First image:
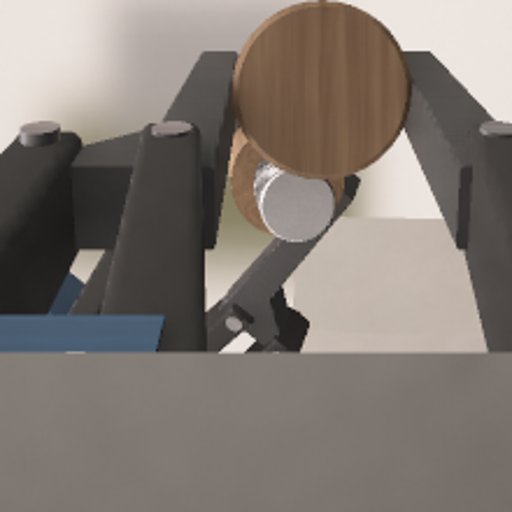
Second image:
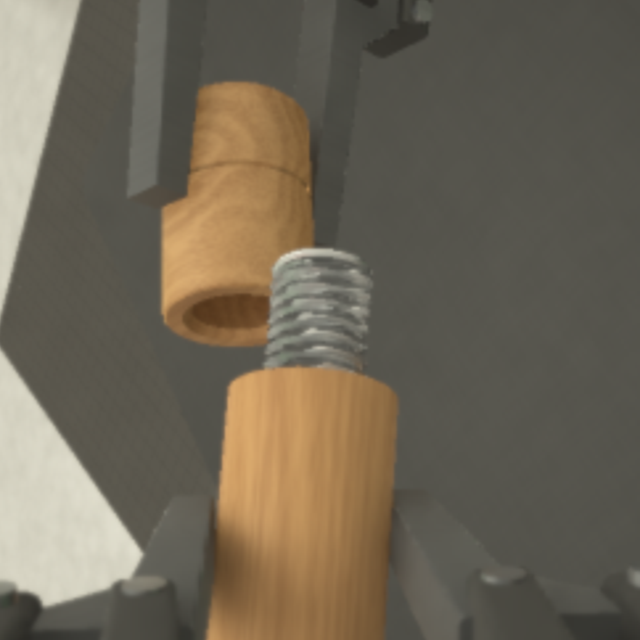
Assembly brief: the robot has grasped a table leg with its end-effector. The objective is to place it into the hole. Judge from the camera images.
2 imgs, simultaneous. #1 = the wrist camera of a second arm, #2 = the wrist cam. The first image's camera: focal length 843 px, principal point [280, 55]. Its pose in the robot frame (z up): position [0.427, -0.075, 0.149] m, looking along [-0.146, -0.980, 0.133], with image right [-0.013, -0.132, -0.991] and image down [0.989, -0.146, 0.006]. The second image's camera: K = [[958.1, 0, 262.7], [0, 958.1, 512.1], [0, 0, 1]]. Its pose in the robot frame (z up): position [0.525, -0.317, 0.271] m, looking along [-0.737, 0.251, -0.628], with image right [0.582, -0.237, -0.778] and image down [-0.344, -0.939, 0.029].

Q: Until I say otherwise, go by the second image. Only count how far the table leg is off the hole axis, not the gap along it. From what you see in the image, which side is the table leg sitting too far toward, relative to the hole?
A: The right

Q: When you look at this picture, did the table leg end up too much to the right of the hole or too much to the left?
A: right

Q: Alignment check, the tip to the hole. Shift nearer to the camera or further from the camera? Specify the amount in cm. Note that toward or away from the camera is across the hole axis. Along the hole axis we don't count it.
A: further, 2.16 cm

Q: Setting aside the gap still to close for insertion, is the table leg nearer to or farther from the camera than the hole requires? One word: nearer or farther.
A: nearer

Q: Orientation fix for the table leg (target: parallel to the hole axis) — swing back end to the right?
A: yes

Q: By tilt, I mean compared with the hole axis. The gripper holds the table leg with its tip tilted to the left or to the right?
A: The tip is tilted to the right.

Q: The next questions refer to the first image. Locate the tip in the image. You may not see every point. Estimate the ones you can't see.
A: [298, 205]

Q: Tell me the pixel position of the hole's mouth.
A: [312, 78]

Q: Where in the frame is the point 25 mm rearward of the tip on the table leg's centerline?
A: [286, 176]

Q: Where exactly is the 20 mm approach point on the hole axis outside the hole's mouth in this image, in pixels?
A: [309, 73]

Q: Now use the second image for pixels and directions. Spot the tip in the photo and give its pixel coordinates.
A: [322, 270]

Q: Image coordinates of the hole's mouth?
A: [240, 318]

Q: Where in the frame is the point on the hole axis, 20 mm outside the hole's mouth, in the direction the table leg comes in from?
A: [243, 425]

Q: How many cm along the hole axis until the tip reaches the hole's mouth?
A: 0.18 cm

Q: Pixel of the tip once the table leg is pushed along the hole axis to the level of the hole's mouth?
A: [321, 259]

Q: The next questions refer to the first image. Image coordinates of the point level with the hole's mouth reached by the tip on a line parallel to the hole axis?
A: [298, 206]

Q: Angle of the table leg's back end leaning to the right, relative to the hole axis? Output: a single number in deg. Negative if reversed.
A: -5.1

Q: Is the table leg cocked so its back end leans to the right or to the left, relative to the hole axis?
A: left
